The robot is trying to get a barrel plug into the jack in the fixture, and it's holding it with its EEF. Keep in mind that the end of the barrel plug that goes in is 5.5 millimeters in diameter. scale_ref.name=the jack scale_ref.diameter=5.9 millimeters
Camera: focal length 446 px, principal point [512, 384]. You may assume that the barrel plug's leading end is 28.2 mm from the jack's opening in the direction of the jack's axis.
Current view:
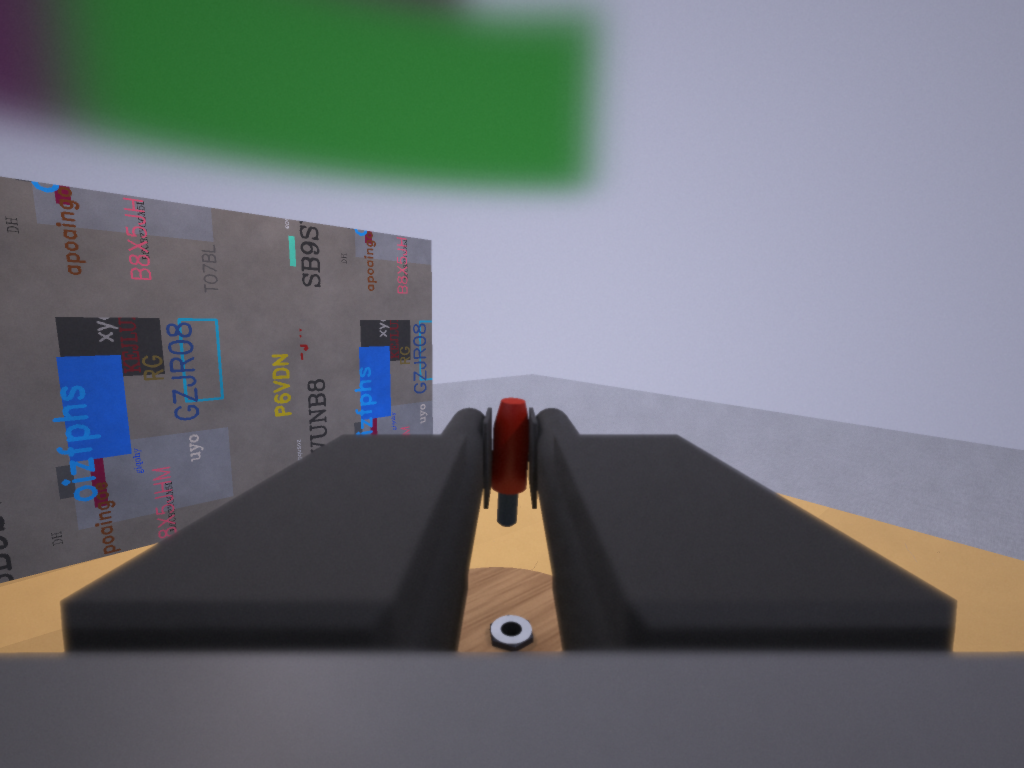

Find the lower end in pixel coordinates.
[506, 523]

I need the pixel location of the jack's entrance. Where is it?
[511, 628]

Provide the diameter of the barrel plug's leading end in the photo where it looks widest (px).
14

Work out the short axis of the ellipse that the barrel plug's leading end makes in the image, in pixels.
7

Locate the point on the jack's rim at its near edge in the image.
[511, 636]

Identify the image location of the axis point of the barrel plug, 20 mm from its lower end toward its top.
[510, 454]

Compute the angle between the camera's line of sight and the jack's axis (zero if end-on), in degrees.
53

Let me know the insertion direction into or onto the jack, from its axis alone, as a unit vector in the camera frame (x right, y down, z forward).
[-0.02, 0.99, 0.15]

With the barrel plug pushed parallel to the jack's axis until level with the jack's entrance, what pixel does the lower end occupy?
[504, 617]

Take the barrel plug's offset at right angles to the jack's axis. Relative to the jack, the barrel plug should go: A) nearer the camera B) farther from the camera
A

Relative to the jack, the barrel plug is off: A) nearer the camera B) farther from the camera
B

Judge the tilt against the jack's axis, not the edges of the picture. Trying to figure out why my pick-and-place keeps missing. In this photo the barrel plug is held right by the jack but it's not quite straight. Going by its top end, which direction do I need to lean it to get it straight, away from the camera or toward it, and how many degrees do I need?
Away from the camera, 4°

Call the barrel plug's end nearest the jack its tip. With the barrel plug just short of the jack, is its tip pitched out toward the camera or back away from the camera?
Back away from the camera

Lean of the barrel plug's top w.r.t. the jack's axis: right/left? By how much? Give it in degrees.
2° right

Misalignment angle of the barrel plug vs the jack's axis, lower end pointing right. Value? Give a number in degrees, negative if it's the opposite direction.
-2

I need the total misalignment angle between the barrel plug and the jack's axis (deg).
5
